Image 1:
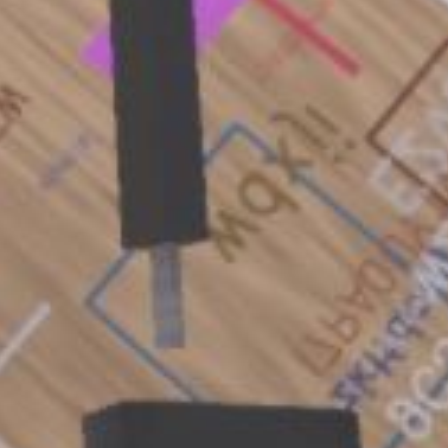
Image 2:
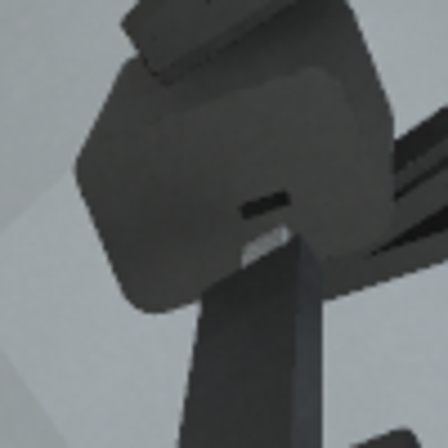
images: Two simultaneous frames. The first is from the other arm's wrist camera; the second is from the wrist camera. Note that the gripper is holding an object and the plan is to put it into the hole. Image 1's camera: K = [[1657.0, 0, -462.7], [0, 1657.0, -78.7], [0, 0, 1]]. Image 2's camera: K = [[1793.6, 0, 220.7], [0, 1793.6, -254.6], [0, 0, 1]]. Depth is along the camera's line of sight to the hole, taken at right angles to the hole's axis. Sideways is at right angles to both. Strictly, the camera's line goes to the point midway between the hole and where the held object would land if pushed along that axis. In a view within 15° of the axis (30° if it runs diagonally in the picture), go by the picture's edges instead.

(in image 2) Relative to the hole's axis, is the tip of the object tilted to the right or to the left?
left

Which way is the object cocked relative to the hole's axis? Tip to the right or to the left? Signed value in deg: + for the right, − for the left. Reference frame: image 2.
-2

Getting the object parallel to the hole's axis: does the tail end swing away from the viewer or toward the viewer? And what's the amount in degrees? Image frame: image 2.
away, 1 degree

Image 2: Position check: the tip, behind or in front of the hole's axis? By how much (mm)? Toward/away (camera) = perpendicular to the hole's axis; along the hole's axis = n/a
behind, 0.9 mm

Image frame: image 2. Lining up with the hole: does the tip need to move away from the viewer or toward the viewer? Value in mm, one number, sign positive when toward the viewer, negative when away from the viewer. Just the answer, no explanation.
+0.9

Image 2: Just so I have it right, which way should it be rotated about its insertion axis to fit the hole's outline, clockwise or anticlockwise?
Clockwise

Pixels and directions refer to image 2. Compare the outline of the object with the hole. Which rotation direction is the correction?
Clockwise
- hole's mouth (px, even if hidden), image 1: [189, 410]
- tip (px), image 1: [170, 348]
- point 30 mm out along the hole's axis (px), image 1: [163, 31]
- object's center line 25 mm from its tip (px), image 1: [151, 33]
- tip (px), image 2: [266, 239]
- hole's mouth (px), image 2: [265, 205]
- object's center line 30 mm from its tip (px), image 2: [250, 423]
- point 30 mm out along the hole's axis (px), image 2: [231, 379]
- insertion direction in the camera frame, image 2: [0.10, -0.14, 0.99]
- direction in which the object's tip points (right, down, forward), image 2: [0.06, -0.13, 0.99]
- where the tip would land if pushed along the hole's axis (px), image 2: [270, 217]
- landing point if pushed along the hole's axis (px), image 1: [174, 409]

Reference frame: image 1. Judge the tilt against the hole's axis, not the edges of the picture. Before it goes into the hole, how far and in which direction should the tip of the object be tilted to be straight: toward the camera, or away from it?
2° toward the camera

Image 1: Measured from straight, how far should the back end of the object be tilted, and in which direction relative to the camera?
2°, away from the camera

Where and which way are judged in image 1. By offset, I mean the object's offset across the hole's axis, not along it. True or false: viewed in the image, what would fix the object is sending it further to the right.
True

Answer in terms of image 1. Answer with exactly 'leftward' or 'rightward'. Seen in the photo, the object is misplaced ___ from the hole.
leftward
